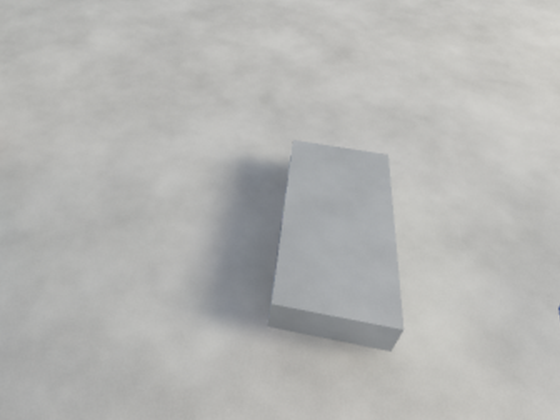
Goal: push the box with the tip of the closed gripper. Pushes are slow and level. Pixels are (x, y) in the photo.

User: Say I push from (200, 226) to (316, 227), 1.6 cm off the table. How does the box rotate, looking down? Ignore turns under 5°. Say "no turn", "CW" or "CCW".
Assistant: no turn
